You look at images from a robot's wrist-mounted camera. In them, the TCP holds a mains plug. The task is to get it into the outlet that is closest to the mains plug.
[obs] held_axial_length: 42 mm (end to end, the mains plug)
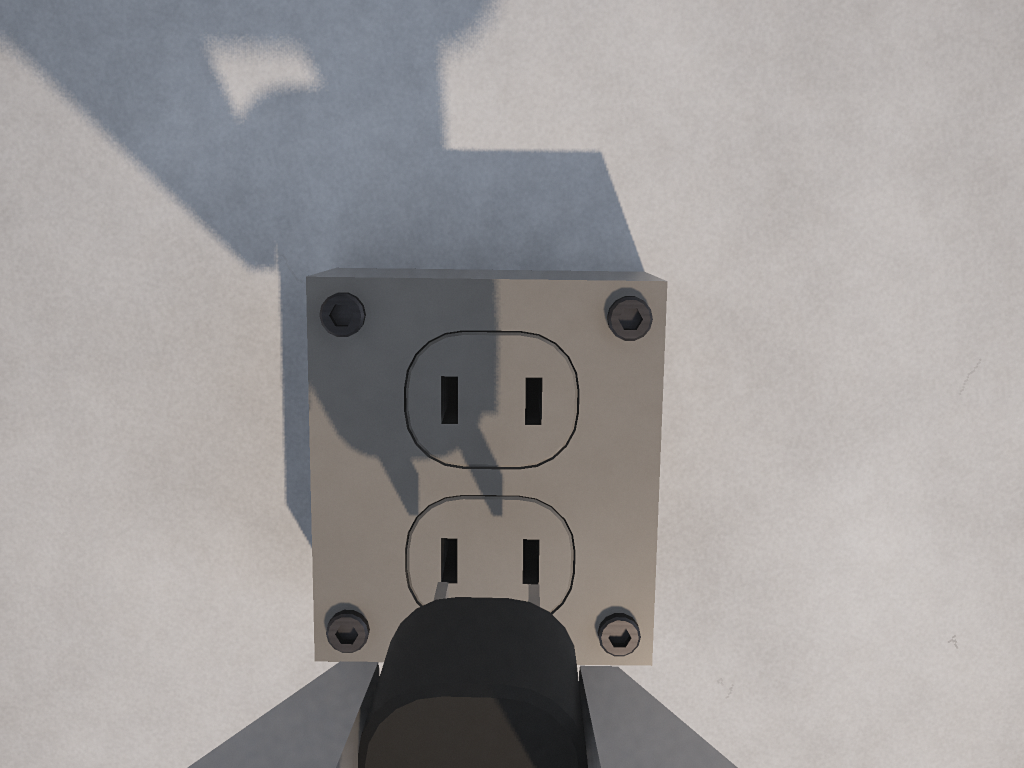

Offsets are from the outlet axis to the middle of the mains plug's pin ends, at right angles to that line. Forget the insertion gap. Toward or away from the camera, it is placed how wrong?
Too far away from the camera
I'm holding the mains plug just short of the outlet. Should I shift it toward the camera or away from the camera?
I should shift it toward the camera.
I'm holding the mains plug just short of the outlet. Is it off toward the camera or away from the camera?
It's off away from the camera.
